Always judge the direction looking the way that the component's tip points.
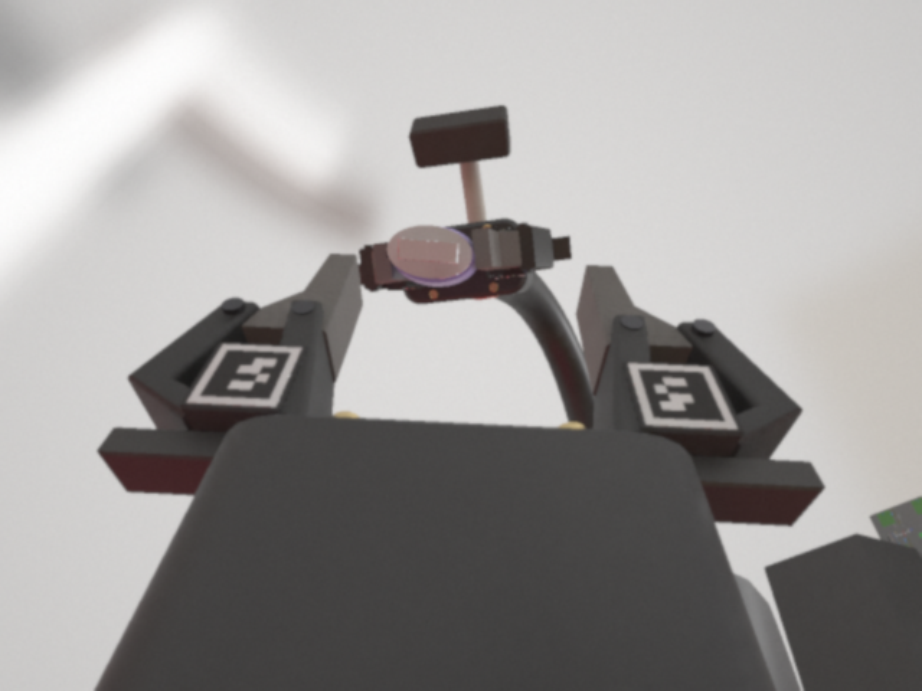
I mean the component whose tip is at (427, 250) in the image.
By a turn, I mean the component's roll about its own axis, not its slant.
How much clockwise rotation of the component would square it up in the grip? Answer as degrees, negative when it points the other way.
11.8
